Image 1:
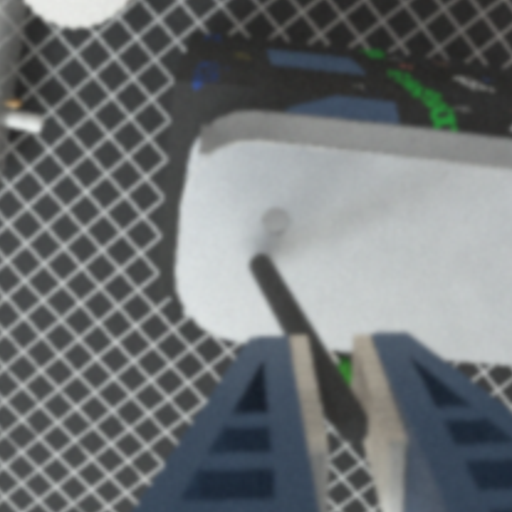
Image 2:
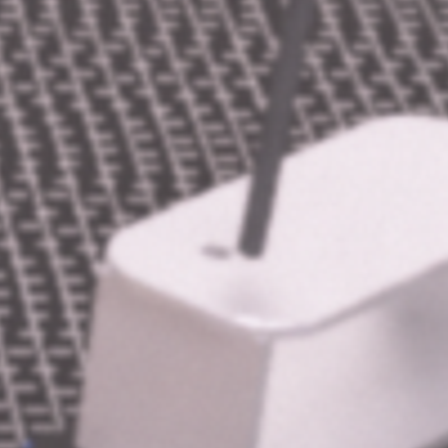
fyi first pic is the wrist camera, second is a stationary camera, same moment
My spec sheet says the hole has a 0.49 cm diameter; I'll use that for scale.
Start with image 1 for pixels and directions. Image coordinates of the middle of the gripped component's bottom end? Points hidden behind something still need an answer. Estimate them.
x=260, y=264

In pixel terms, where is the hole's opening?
x=275, y=221

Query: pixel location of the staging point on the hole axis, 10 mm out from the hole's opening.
x=278, y=237

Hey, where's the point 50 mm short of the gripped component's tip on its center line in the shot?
x=323, y=374

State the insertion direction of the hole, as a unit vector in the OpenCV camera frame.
[-0.03, -0.34, 0.94]

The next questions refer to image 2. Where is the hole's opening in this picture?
x=215, y=252

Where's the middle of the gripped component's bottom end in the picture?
x=249, y=256

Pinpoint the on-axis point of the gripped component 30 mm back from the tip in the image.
x=289, y=58

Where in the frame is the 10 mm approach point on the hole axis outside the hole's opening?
x=224, y=190

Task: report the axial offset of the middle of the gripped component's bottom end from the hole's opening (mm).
2.7 mm

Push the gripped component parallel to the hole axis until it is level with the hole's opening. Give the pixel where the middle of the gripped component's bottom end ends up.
x=246, y=273

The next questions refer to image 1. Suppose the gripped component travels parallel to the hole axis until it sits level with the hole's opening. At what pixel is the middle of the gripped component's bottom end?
x=259, y=259

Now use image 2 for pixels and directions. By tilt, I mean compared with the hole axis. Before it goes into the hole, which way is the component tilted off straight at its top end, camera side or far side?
Far side

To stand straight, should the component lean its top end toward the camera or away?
toward

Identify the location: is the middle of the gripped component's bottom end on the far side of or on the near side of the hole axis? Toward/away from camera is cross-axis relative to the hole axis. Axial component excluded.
Near side

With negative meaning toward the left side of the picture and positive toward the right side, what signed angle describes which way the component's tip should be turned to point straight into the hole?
+3°

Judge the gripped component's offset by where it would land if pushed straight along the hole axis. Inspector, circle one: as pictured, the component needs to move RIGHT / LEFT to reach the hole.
Left

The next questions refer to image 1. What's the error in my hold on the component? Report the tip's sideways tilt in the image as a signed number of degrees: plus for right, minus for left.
-8°

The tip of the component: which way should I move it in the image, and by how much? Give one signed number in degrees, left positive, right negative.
-8°
